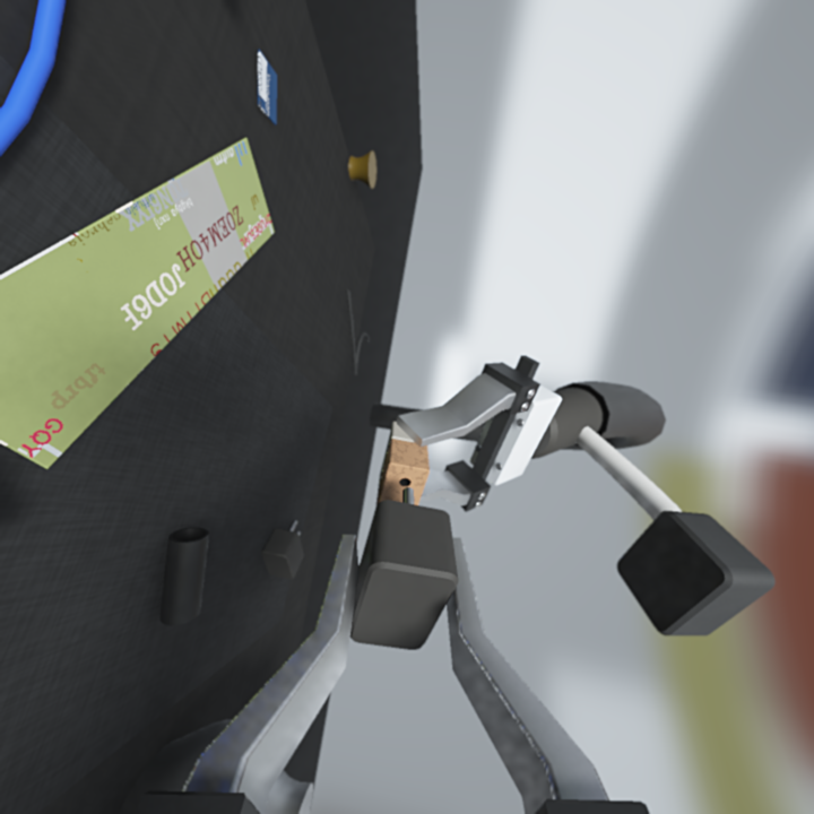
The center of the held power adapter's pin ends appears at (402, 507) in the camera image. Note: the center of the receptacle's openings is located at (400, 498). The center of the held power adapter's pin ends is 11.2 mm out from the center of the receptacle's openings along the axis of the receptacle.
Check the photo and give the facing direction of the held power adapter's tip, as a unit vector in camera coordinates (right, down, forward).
[0.01, -0.50, 0.87]

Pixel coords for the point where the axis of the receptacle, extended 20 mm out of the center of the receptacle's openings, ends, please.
(398, 537)

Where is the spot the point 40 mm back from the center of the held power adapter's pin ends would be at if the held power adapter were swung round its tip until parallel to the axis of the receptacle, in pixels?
(399, 613)

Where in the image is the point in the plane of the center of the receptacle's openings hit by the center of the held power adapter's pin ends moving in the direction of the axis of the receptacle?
(402, 487)

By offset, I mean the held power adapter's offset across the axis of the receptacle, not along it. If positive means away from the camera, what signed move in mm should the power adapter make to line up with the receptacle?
+6 mm

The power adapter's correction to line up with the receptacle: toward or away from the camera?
Away

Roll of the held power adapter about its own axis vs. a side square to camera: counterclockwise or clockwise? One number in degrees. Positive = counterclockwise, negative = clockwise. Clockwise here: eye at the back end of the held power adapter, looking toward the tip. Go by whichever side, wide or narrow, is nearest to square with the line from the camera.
-13

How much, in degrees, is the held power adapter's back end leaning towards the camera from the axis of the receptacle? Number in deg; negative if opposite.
0

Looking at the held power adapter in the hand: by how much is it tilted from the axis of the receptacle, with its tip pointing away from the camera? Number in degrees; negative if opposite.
0

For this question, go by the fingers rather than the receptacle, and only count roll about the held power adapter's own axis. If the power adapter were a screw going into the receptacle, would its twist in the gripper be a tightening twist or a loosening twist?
It would be a tightening twist of 13 degrees.

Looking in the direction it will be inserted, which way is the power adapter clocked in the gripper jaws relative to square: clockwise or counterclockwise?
Clockwise
